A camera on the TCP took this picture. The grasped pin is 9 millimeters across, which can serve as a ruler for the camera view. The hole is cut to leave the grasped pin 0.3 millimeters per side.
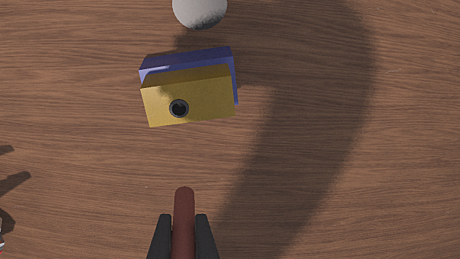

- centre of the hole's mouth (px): [178, 109]
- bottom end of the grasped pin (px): [184, 194]
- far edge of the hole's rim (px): [178, 115]
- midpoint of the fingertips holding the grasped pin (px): [183, 224]
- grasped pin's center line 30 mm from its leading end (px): [183, 238]
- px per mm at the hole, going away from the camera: 1.3
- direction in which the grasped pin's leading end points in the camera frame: [0.02, -0.34, 0.94]
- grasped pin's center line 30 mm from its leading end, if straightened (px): [181, 245]
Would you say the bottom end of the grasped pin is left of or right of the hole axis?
right
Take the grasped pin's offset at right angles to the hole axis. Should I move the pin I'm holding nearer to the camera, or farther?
I should move it nearer.
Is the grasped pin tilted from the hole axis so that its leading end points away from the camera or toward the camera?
away
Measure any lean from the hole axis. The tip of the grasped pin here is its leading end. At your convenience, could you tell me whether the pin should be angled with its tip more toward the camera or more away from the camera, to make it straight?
Toward
